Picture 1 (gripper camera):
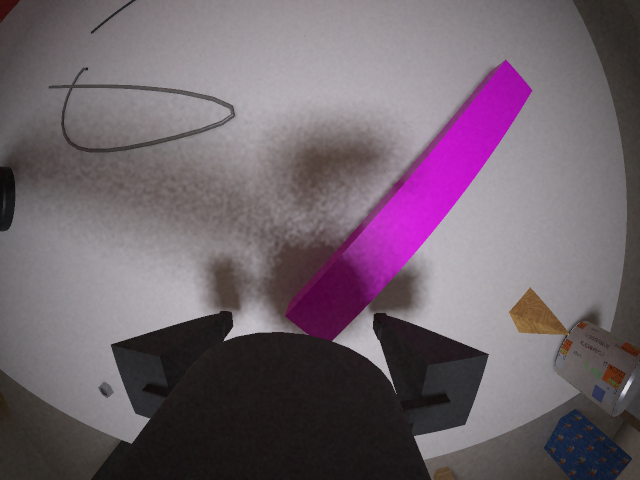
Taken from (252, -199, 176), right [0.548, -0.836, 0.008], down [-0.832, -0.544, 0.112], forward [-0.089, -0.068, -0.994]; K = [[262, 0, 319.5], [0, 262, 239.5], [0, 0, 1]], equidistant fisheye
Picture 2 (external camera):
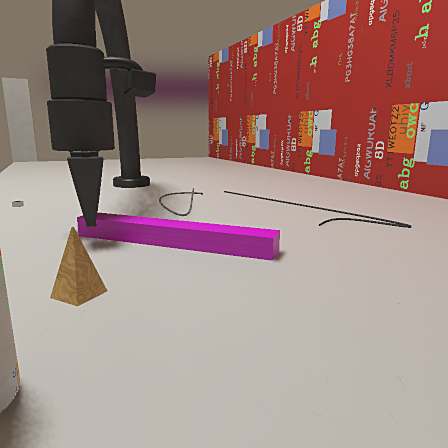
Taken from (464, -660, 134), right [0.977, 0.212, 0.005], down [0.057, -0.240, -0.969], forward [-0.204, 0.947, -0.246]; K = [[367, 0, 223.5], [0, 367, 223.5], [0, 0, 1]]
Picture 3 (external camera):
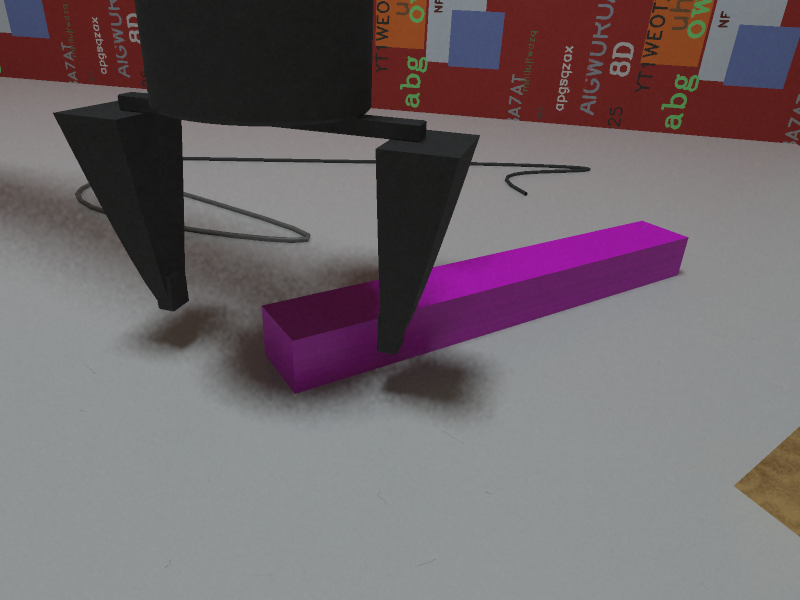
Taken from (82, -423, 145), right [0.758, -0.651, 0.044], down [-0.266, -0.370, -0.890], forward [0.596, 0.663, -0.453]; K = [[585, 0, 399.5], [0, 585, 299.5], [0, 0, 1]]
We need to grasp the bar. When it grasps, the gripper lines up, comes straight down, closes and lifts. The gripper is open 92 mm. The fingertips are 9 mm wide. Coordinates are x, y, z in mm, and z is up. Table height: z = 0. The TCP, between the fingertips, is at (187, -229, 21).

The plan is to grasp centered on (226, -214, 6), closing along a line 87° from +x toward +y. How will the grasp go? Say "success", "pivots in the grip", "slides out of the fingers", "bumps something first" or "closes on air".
pivots in the grip
